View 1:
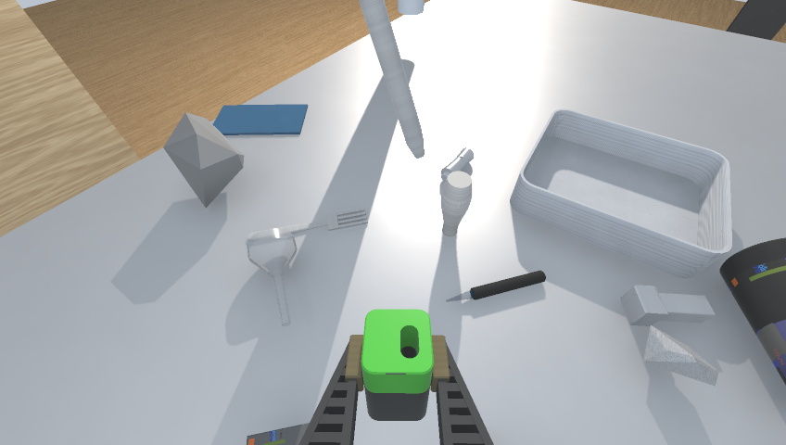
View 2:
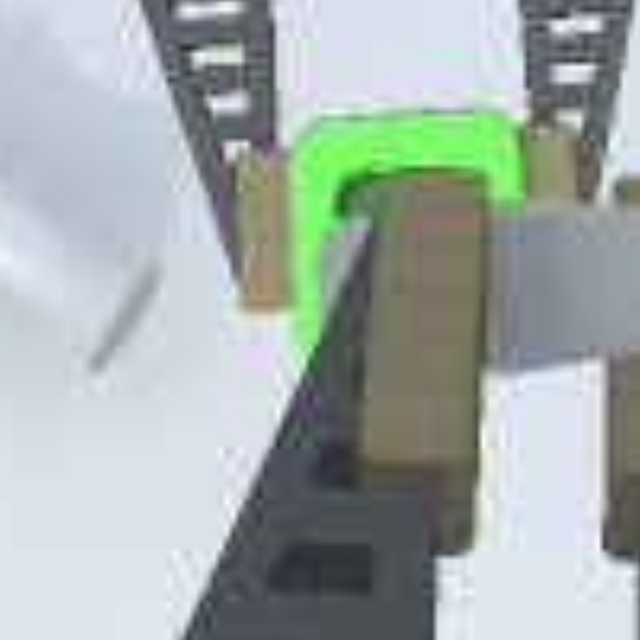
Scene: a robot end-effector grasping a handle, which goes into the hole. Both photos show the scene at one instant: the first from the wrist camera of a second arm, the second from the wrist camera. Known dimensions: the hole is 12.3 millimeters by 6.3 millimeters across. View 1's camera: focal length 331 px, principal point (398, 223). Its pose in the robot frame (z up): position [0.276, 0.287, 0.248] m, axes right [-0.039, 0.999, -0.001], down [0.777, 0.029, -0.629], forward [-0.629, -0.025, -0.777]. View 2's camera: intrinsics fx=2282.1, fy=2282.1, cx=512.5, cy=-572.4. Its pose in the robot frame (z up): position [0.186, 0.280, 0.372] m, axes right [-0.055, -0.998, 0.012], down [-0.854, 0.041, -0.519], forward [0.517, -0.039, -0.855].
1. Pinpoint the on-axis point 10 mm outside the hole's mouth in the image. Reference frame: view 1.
(410, 324)
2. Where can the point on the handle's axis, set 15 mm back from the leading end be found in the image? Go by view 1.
(398, 83)
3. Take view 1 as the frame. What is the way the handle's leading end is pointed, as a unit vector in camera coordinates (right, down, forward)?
[0.31, 0.73, 0.61]
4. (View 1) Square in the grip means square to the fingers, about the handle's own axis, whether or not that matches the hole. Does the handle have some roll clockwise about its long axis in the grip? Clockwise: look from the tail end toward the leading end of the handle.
no
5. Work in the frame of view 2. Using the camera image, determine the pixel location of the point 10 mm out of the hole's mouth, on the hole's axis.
(363, 230)
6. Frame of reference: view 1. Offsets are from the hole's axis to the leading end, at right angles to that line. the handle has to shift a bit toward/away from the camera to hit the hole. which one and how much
toward, 5.0 mm
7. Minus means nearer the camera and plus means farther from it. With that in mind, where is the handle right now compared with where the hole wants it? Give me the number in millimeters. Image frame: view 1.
+5.0 mm
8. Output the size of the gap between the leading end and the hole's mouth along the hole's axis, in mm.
68.4
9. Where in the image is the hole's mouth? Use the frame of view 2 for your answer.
(367, 231)
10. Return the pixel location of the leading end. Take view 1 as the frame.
(419, 151)
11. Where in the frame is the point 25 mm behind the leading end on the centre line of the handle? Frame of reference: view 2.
(438, 288)
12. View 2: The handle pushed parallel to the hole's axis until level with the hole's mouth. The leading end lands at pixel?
(367, 285)
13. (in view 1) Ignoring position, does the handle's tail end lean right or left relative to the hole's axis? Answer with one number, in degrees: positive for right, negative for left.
-18
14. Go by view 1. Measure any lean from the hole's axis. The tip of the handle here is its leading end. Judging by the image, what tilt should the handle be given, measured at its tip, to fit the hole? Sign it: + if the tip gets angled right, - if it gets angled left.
-18°
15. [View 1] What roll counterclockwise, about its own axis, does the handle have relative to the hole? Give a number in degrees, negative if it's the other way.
2
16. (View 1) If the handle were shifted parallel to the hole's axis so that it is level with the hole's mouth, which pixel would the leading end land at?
(410, 328)
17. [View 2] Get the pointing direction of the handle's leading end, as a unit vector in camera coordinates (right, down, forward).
[-0.33, 0.35, 0.88]
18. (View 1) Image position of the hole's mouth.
(409, 341)
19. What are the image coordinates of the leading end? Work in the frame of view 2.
(331, 293)
